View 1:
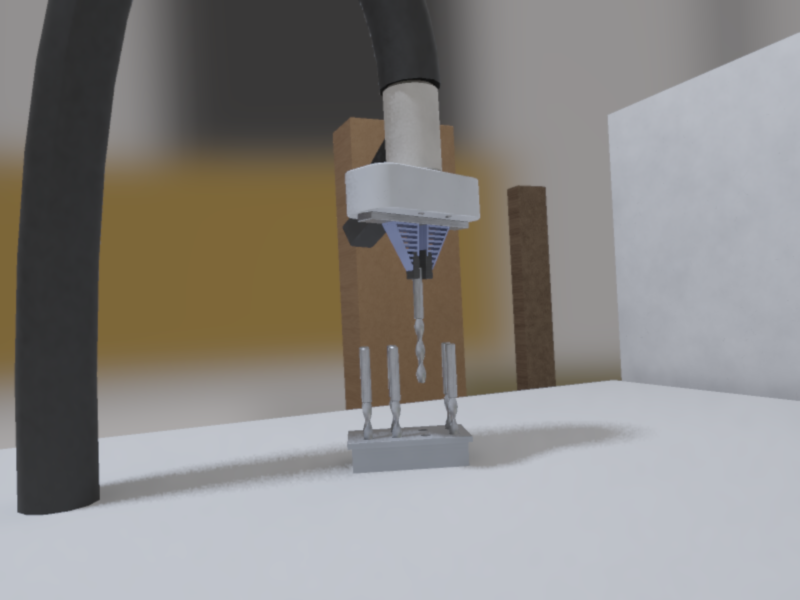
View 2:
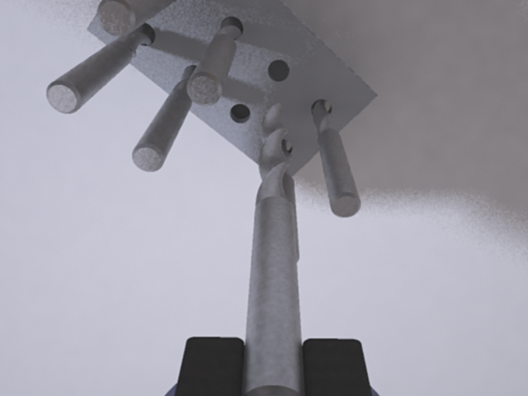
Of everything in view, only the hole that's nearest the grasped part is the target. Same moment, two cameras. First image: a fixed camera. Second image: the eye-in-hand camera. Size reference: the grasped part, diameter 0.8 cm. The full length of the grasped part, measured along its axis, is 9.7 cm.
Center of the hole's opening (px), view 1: (422, 430)
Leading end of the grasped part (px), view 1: (421, 382)
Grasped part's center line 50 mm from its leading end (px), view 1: (419, 323)
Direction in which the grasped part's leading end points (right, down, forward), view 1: [0.04, 1.00, -0.01]
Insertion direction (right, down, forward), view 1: [0.05, 1.00, -0.02]
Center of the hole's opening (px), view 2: (278, 70)
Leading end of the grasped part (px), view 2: (274, 114)
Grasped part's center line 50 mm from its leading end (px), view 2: (274, 201)
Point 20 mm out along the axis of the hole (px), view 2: (278, 86)
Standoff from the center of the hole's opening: 40.5 mm
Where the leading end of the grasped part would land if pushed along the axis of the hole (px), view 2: (275, 77)
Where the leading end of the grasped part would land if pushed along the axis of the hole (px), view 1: (423, 430)
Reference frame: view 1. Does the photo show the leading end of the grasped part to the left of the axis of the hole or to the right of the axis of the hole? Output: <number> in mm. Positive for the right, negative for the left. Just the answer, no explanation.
0.9
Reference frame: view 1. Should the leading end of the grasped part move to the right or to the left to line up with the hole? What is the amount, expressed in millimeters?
Left, 0.9 mm
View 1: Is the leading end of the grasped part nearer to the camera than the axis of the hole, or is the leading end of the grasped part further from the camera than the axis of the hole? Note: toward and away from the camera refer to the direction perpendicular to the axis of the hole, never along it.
Nearer
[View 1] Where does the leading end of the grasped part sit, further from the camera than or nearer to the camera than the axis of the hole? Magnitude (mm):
Nearer, 2.7 mm
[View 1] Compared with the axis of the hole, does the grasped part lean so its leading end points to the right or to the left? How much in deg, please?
0°
